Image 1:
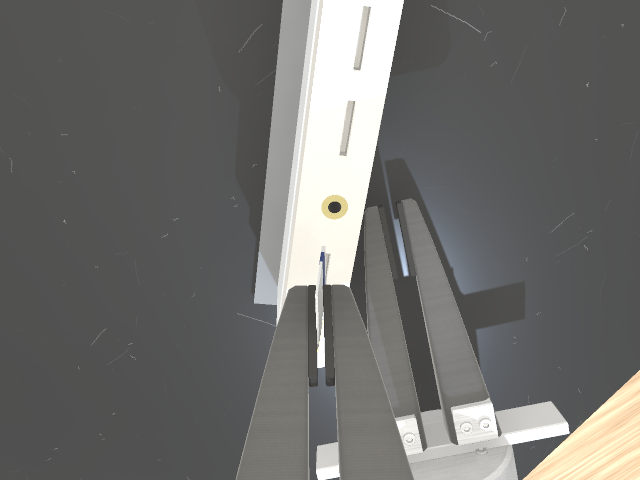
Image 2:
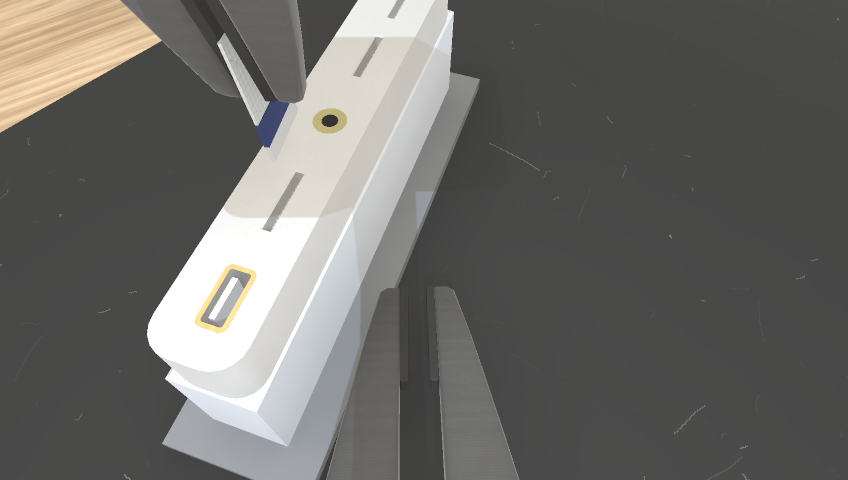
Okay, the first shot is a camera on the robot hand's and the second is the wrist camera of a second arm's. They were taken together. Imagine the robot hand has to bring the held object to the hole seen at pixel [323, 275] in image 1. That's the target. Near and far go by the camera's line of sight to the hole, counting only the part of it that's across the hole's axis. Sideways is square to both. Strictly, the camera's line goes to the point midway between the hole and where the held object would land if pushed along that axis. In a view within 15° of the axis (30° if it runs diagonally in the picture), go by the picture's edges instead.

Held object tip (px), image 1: (324, 268)
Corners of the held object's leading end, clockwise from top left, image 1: (321, 246), (325, 246), (326, 290), (323, 290)
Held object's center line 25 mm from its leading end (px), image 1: (318, 313)
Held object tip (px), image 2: (285, 134)
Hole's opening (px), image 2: (283, 199)
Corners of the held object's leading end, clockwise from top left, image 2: (293, 109), (298, 110), (275, 161), (270, 161)
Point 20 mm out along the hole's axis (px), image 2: (262, 138)
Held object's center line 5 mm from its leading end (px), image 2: (277, 117)
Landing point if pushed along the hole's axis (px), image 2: (294, 167)
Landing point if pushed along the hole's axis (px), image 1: (322, 251)

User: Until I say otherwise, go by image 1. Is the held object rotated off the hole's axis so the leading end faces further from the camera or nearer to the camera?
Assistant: Further

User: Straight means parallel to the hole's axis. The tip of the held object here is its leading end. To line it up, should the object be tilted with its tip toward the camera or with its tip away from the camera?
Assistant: Tilt it 3° with its tip toward the camera.

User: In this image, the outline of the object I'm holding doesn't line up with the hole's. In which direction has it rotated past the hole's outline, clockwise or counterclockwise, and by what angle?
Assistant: Counterclockwise, 9°.

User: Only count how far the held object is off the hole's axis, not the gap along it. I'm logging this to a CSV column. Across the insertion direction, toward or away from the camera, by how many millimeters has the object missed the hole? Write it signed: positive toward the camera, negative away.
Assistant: 9.4

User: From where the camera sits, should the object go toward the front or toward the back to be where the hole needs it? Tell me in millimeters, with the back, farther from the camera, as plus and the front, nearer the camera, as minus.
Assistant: +9.4 mm

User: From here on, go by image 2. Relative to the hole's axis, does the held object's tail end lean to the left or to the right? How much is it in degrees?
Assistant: Left, 5°

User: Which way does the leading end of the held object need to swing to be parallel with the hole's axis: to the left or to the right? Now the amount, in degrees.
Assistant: Left, 5°
